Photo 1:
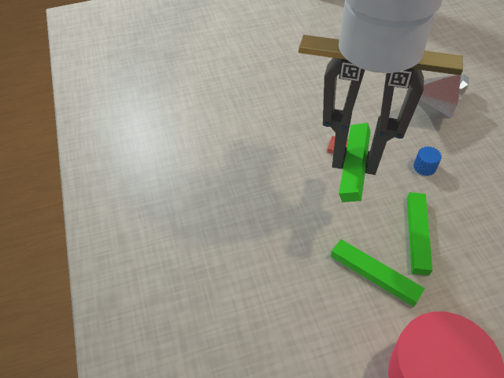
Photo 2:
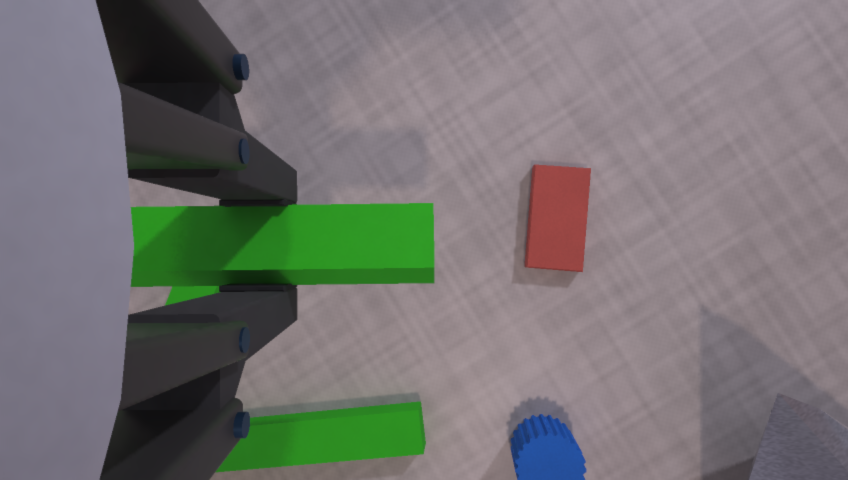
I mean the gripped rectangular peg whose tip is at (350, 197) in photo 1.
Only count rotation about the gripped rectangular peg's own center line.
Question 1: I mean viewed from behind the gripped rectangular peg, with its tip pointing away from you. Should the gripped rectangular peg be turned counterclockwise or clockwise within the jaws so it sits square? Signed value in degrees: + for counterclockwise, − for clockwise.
23
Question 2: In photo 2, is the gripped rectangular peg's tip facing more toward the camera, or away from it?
away
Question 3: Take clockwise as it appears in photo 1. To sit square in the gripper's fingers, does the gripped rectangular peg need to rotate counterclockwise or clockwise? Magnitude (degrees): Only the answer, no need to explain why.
23 deg clockwise
